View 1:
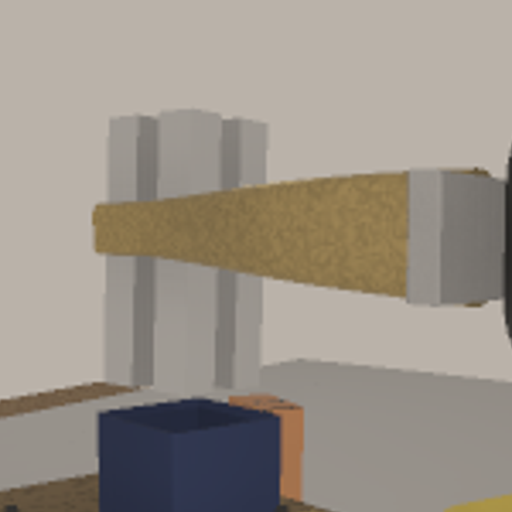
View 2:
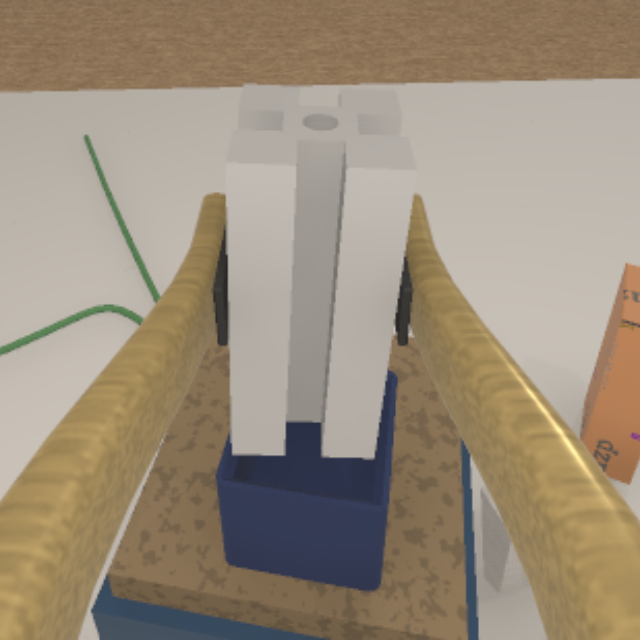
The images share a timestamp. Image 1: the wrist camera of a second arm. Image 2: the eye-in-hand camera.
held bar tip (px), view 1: [181, 384]
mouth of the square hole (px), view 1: [188, 414]
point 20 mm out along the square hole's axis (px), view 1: [187, 341]
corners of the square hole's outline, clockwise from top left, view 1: [110, 412], [198, 400], [268, 415], [176, 430]
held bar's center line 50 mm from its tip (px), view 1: [186, 199]
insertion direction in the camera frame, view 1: [0.02, 0.98, 0.21]
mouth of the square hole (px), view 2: [313, 422]
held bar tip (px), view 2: [304, 396]
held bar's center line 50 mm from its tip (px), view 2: [314, 220]
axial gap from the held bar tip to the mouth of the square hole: 9 mm
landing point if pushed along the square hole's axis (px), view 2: [304, 421]
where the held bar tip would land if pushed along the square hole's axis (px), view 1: [181, 415]
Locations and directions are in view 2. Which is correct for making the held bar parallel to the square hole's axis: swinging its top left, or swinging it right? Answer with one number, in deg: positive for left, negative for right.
+2.6
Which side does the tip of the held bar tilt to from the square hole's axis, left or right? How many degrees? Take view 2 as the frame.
left, 2.6°
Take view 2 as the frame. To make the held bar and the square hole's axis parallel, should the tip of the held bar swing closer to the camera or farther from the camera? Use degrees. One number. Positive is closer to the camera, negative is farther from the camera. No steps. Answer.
+0.5
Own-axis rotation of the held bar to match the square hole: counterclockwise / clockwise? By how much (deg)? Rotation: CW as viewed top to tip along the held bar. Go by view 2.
clockwise, 9.7°
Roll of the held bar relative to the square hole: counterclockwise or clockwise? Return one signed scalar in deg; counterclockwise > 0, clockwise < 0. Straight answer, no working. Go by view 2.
+9.7
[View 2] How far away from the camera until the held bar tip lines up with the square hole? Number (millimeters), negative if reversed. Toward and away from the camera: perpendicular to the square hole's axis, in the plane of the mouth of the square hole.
0
